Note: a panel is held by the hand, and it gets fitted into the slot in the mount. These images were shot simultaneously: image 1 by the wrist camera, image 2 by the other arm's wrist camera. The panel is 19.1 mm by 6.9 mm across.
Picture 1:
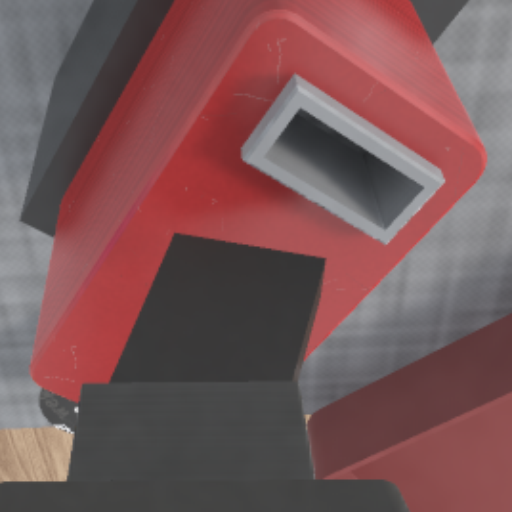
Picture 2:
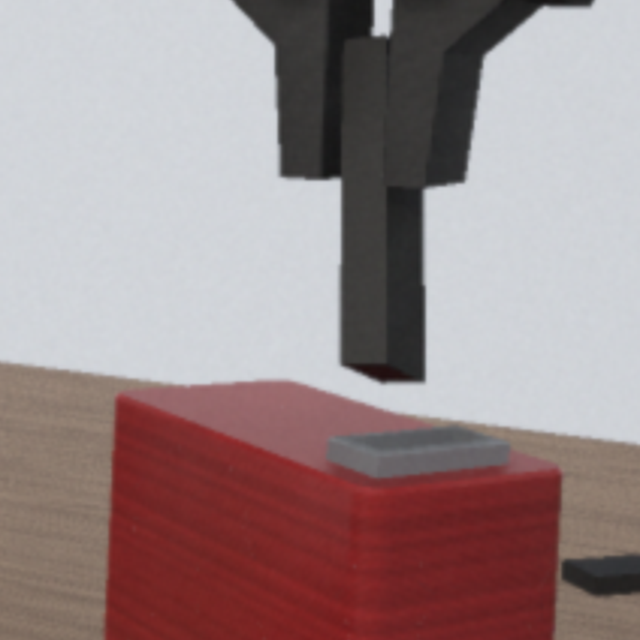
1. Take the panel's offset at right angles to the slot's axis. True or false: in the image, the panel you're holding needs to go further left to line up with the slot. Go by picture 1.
False
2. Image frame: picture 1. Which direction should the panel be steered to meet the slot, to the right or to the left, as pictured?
It should be steered to the right.
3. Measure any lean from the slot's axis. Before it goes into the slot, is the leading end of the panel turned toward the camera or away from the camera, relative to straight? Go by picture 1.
toward
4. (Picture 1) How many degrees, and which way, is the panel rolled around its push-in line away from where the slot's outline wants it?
32.4° counterclockwise.
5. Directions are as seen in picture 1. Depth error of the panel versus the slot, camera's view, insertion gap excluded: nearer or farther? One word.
farther
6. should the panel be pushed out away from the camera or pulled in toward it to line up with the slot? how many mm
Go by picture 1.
pulled in toward the camera, 6 mm
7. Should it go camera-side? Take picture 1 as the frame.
Yes.
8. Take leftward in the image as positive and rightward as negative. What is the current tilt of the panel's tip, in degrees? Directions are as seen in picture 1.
-17.8°
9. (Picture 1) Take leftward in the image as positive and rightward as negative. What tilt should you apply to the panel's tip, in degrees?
17.8°
